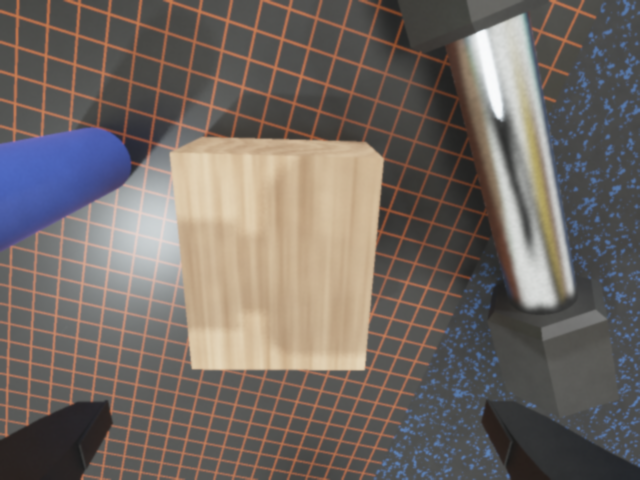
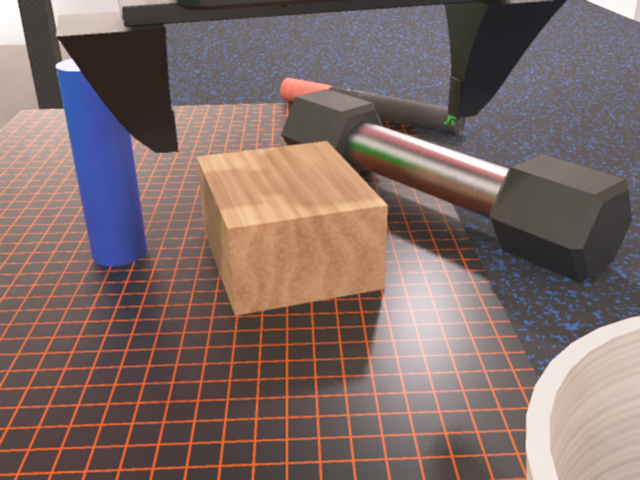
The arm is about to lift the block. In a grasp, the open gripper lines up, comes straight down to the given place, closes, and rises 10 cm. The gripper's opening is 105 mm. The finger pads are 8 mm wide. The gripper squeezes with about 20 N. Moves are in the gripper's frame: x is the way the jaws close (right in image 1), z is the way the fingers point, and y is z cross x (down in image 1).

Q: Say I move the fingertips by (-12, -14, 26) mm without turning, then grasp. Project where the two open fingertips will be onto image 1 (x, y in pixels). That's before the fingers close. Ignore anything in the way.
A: (101, 315) and (422, 318)

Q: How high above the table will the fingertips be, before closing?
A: 40 mm

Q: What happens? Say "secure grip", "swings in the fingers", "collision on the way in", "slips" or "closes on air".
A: closes on air

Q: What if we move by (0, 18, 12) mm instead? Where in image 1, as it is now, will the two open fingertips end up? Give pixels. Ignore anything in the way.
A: (136, 426) and (458, 425)

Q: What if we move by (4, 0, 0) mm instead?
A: (123, 411) and (495, 410)

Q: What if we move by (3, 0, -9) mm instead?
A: (109, 437) and (509, 435)

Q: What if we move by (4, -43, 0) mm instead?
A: (98, 272) and (528, 278)

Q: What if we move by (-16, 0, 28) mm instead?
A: (101, 349) and (406, 350)

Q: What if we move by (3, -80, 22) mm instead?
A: (113, 102) and (515, 114)

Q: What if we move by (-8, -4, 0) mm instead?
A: (78, 399) and (458, 398)
